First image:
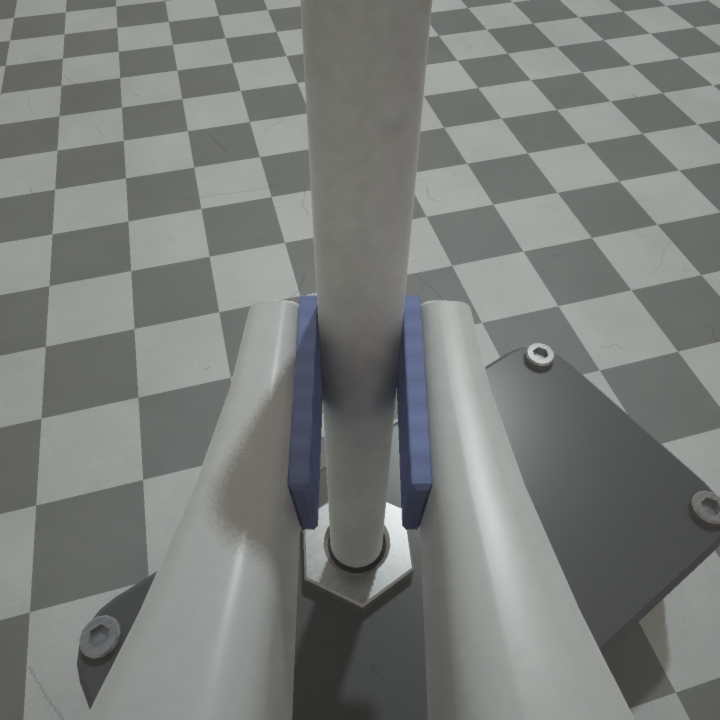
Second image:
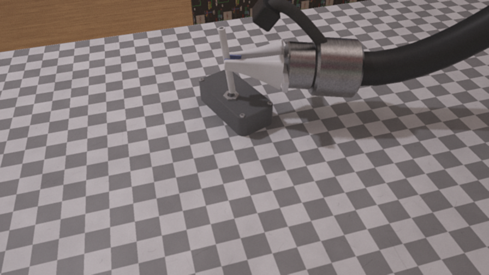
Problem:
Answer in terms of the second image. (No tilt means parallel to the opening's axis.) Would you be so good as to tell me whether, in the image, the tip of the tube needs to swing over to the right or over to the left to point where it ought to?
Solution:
It needs to swing 5.9° over to the left.
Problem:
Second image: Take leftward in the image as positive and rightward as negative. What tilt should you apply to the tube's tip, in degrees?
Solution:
5.9°
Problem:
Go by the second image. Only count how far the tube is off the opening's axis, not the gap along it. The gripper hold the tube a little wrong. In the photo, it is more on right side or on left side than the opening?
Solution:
Right side
